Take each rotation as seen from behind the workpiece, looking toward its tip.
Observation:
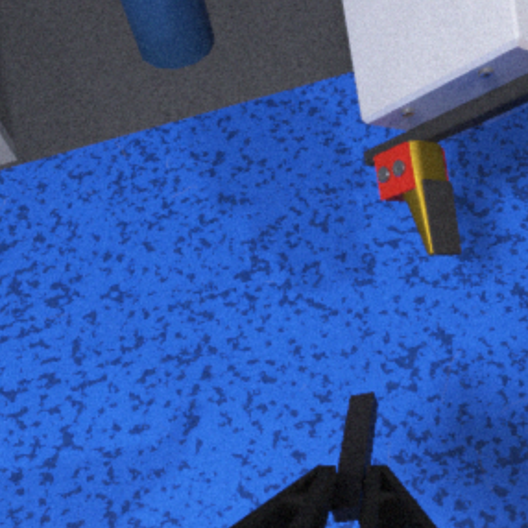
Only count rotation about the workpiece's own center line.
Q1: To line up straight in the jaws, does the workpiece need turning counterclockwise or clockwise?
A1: clockwise
